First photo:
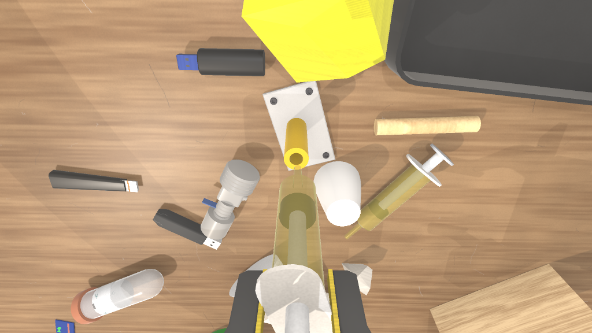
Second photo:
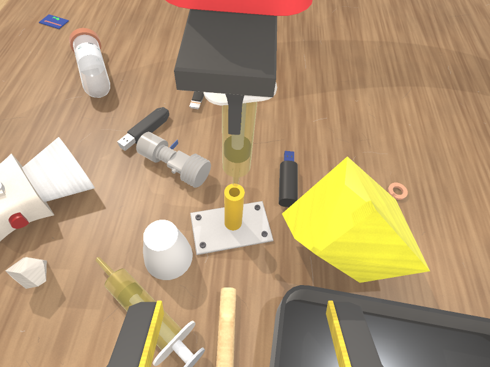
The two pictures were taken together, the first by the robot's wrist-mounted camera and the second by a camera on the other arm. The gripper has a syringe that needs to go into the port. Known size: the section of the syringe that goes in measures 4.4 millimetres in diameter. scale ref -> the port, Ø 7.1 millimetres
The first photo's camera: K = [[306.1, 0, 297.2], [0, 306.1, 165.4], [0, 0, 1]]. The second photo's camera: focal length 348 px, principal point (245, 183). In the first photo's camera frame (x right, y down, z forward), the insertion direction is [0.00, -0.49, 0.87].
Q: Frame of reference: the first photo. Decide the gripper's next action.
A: It's lined up and straight, so slide it straight in.
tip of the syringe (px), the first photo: (297, 168)
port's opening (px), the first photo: (296, 159)
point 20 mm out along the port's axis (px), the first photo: (296, 179)
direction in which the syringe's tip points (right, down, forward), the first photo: [0.00, -0.49, 0.87]
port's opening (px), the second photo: (234, 192)
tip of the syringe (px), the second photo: (235, 184)
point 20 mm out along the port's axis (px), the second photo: (235, 174)
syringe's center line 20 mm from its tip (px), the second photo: (236, 164)
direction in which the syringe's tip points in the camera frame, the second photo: [-0.05, 0.55, 0.84]
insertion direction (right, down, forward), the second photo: [-0.05, 0.54, 0.84]
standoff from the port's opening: 1.06 cm
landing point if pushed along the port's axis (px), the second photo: (235, 193)
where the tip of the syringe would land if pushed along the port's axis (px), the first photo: (297, 158)
